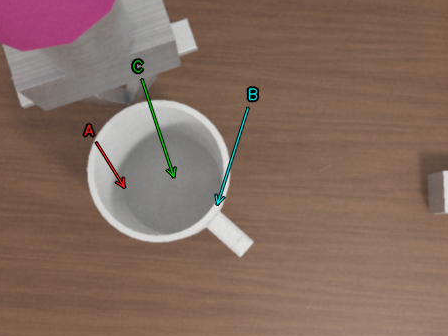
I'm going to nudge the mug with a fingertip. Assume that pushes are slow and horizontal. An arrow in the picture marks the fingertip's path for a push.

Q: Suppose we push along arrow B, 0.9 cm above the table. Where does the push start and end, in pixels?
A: From (248, 108) to (217, 203)

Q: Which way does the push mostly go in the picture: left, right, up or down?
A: down

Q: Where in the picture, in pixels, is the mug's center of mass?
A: (174, 185)

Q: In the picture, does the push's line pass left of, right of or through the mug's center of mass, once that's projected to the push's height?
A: Right of it

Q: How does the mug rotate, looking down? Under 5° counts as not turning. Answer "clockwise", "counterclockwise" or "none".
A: clockwise
